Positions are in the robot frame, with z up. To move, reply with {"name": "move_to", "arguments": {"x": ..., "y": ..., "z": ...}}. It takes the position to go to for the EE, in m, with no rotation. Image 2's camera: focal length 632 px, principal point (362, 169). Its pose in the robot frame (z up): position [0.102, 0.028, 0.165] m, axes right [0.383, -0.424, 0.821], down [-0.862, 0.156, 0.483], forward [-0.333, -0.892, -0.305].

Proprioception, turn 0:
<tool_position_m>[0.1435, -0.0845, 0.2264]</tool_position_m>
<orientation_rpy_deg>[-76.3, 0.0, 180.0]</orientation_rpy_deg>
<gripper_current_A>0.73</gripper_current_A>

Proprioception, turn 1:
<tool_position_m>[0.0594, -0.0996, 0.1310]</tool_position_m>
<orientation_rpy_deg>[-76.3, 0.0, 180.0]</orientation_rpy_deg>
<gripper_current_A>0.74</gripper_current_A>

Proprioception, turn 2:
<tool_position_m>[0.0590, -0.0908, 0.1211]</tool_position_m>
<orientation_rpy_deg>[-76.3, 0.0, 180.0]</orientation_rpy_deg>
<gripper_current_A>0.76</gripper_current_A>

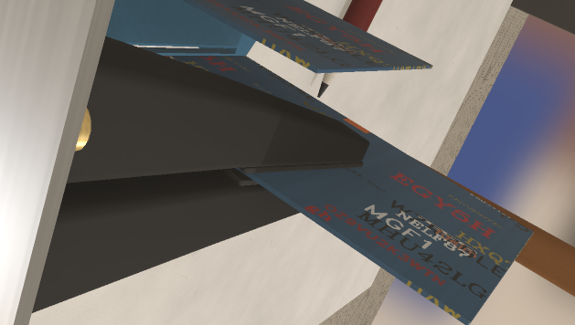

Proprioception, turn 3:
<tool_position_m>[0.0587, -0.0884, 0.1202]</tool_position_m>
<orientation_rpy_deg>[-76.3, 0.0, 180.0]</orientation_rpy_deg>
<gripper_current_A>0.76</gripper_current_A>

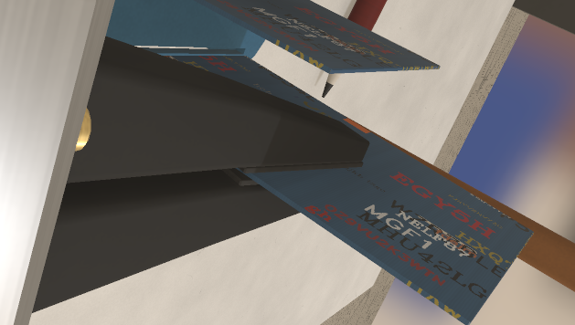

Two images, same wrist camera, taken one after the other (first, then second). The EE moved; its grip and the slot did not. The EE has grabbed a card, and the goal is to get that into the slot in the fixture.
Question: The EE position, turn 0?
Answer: [0.1435, -0.0845, 0.2264]
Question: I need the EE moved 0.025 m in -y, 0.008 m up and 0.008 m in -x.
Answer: {"name": "move_to", "arguments": {"x": 0.0507, "y": -0.1134, "z": 0.1282}}
